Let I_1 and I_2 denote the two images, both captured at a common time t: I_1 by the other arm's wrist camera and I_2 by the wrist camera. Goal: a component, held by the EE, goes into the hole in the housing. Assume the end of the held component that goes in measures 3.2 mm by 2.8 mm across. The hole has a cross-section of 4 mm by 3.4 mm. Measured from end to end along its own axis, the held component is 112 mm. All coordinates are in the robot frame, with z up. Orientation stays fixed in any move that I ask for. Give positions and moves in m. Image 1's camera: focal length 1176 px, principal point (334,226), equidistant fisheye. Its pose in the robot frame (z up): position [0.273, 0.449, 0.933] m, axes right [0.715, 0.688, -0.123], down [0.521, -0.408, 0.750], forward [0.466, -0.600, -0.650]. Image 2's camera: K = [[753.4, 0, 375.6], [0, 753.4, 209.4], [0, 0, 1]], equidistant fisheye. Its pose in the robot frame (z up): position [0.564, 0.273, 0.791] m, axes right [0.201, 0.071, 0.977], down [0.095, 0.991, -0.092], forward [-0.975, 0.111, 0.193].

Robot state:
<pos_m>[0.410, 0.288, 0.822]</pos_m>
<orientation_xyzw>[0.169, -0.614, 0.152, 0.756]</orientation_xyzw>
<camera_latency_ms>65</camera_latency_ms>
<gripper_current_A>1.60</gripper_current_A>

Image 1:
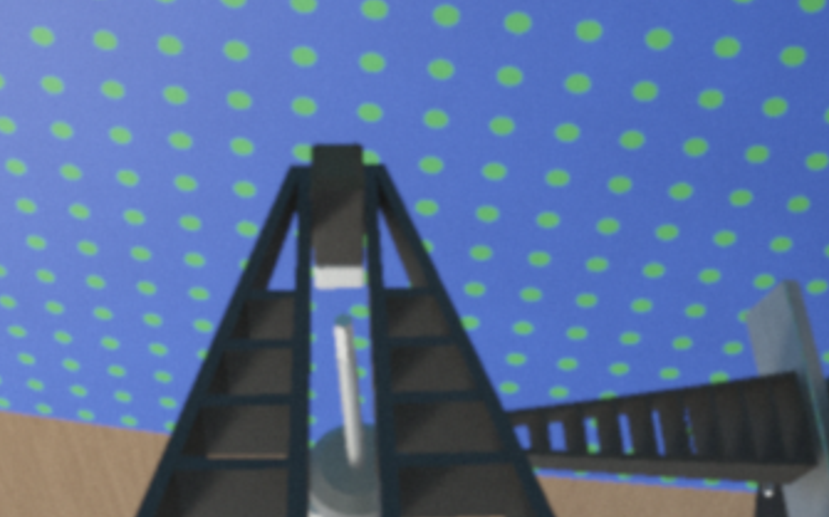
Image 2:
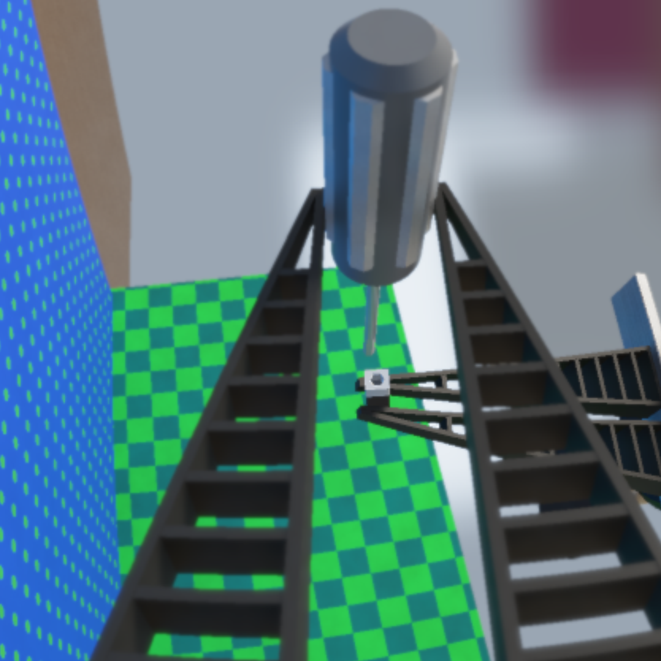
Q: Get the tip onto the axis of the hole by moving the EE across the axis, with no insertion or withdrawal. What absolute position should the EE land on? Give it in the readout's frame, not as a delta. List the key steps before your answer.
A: Now at [0.410, 0.288, 0.822]
Move by [0.000, 0.000, 0.002]
x: 0.410 + 0.000 = 0.410
y: 0.288 + 0.000 = 0.288
z: 0.822 + 0.002 = 0.824
Answer: [0.410, 0.288, 0.824]
